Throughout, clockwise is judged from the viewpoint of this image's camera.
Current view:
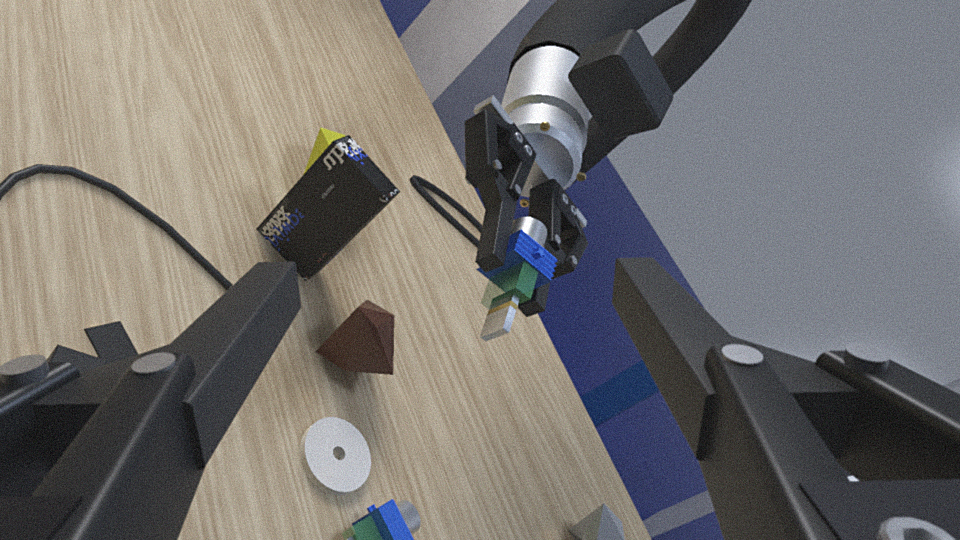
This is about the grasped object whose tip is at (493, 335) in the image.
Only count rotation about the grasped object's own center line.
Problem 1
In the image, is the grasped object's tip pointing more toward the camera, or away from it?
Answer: Toward
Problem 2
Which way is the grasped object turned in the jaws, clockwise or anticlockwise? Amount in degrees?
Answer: 10° anticlockwise
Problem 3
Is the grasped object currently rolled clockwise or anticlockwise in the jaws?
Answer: Anticlockwise
